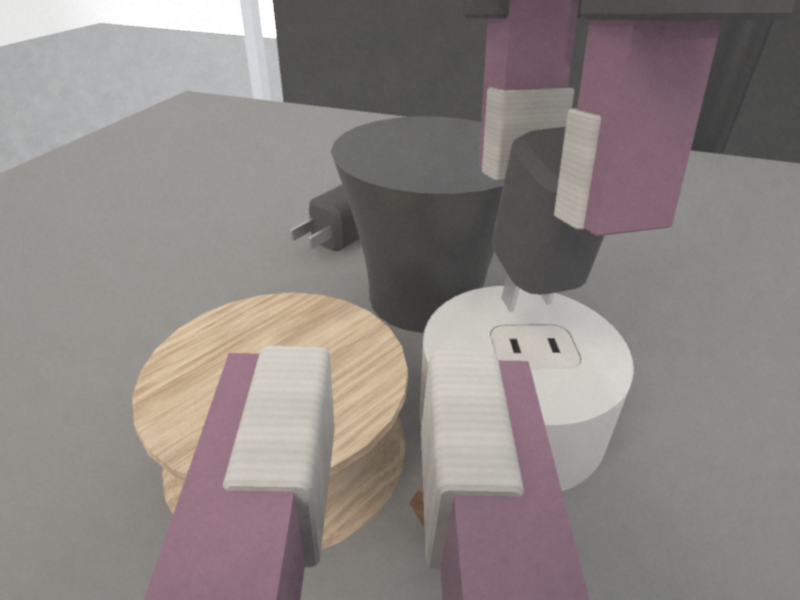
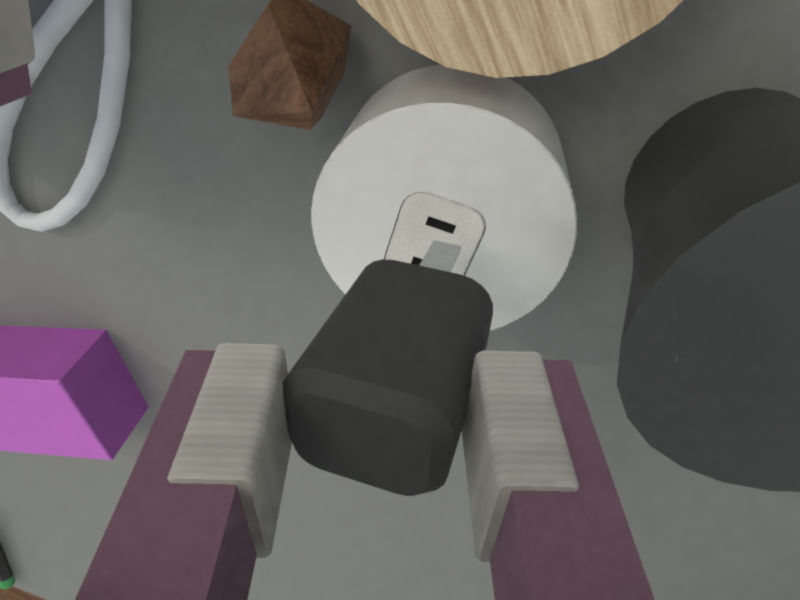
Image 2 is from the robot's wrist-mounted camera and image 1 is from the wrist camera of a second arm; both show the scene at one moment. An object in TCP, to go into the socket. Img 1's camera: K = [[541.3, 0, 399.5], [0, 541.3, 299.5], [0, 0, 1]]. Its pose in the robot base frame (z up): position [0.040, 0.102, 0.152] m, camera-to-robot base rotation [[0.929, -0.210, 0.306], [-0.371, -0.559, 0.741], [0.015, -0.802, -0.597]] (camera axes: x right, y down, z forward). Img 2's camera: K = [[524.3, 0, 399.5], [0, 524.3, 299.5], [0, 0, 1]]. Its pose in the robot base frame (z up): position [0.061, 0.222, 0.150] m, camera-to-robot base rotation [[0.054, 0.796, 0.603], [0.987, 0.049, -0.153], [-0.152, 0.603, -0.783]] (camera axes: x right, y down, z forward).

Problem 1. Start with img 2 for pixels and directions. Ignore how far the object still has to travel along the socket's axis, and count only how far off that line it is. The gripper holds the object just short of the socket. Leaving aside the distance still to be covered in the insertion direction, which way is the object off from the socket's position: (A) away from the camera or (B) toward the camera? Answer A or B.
B

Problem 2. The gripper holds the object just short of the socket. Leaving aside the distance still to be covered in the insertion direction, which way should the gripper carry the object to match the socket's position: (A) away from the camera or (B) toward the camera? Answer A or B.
A

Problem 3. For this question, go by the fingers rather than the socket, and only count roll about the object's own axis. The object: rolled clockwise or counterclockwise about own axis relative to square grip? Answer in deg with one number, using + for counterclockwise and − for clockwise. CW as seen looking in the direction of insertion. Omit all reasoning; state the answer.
-1

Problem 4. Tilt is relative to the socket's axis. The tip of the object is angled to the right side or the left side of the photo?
It is angled to the right side.

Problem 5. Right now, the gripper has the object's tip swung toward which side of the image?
Right

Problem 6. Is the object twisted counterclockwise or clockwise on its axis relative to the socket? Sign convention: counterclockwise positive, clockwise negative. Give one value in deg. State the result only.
14

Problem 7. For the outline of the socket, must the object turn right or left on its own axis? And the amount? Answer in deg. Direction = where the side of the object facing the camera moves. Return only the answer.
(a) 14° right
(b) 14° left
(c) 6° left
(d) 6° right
a

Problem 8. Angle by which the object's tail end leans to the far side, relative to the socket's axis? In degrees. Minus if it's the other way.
-1
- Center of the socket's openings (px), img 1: (534, 345)
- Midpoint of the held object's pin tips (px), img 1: (525, 301)
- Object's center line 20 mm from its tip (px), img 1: (539, 253)
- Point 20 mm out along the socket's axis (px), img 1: (545, 296)
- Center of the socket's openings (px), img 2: (432, 245)
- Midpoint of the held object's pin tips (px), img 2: (444, 268)
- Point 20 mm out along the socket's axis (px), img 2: (423, 290)
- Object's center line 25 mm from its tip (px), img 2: (412, 334)
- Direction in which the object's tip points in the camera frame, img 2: [0.31, -0.55, 0.77]
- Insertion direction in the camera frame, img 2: [0.15, -0.60, 0.78]
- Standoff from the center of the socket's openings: 15.8 mm
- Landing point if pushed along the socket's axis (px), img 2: (449, 234)
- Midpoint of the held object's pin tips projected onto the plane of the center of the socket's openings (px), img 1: (518, 339)

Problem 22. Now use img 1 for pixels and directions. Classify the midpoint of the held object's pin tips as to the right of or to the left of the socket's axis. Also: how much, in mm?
5.4 mm left

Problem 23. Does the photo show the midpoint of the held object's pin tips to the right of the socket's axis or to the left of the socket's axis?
Left
